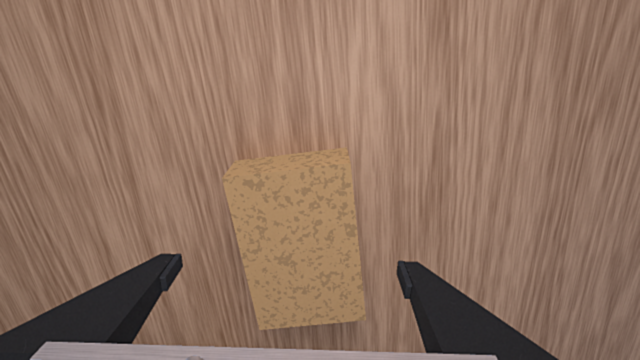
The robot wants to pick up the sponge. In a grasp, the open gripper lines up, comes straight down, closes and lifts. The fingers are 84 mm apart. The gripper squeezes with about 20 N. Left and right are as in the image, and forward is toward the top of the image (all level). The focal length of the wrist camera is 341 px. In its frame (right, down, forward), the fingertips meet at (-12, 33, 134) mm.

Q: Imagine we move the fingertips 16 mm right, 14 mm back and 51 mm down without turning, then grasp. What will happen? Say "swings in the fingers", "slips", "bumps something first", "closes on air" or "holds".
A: bumps something first

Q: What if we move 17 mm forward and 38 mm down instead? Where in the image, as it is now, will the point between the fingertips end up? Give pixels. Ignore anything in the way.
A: (295, 186)

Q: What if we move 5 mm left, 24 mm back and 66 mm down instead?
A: (293, 231)

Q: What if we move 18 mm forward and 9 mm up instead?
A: (286, 235)

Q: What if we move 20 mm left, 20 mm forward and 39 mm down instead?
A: (253, 179)
